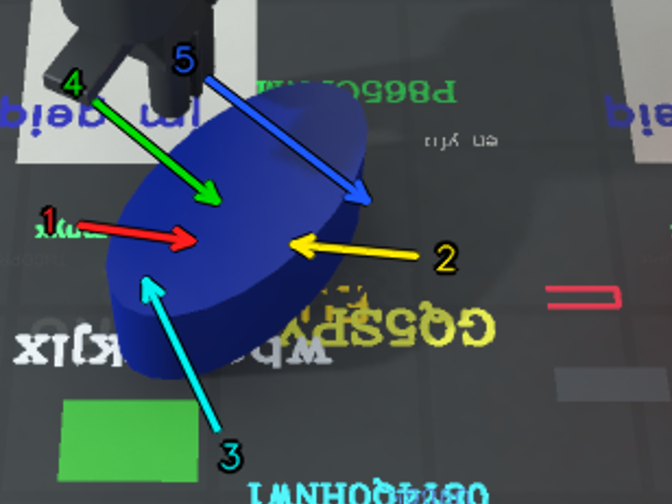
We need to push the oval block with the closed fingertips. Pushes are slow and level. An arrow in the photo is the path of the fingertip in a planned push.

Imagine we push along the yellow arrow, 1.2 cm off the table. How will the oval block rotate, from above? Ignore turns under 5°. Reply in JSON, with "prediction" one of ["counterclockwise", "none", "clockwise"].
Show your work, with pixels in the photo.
The push goes from (415, 255) to (294, 244).
In the photo, it goes mostly left.
The center of mass is at (240, 229). Projected to the push's height, it's at (240, 239).
The push's line passes through the center of mass.
Pushing left, through the center of mass, slides it with almost no turn.
Answer: {"prediction": "none"}
